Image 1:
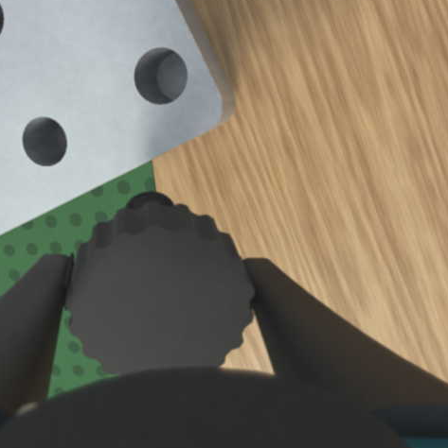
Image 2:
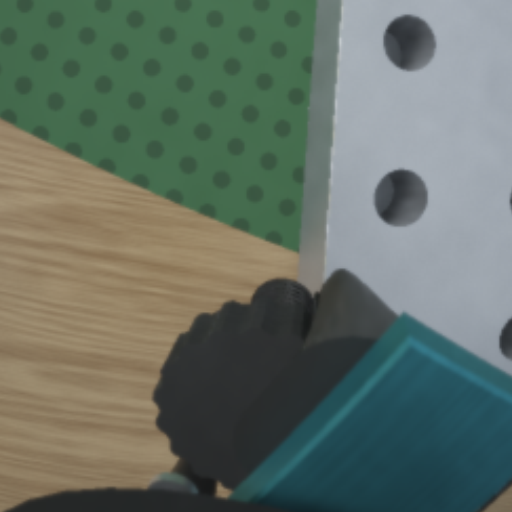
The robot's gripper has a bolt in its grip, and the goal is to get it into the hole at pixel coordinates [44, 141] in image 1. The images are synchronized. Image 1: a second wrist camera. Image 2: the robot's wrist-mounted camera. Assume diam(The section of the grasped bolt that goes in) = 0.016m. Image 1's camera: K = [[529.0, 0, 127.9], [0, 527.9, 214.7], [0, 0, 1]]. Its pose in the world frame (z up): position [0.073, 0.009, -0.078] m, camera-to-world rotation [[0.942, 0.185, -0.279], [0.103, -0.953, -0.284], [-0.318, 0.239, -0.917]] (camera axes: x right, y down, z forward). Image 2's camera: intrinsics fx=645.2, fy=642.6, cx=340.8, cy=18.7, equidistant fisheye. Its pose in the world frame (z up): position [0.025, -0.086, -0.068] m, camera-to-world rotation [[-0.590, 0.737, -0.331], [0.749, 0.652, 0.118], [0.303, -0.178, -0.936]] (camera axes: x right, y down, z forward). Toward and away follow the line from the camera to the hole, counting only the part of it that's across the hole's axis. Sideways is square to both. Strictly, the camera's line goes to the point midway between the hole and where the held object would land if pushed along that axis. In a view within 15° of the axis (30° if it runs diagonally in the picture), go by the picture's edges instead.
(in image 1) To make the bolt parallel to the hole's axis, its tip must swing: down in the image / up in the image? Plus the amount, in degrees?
Down, 16°
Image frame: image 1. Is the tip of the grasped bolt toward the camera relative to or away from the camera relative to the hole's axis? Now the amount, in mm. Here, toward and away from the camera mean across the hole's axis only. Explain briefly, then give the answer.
Image 1: tip at [150, 215], hole at [44, 141]
Image 2: tip at [283, 305], hole at [401, 198]
Let g be the gap along the axis, d the offset away from image 1's camera, and s the offset downward in image 1
s ≈ 33.8 mm
In image 1 it looks -24.0 mm out along the axis: 0.47 g + 0.86 d - 0.18 s = -24.0
In image 2 it looks 32.4 mm across the axis (down is positive): -0.99 d + 0.12 s = 32.4
Solving: g = 14.3 mm, d = -28.6 mm
Final answer: Toward, 28.6 mm
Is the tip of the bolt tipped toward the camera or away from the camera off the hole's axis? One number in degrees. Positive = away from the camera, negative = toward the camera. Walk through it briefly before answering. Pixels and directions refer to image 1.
Tip at [150, 215]
30 mm back along its center line: [155, 265]
If it were straight, that would be at [114, 245]
The difference has a component of 25.4 px toward the camera
At about 3.88 px/mm, that's 25.4 / 3.88 = 6.5 mm
Its rear end leans asin(6.5 / 30) = 13° that way, so its tip points away from the camera
Final answer: 13
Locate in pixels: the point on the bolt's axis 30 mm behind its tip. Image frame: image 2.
[270, 366]
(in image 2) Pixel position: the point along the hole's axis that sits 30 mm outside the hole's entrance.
[451, 207]
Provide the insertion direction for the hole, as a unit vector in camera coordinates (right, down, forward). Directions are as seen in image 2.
[-0.30, 0.18, 0.94]
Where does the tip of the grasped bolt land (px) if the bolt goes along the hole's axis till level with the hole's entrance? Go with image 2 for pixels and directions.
[271, 292]
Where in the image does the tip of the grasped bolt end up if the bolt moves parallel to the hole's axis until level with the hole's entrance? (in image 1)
[162, 204]
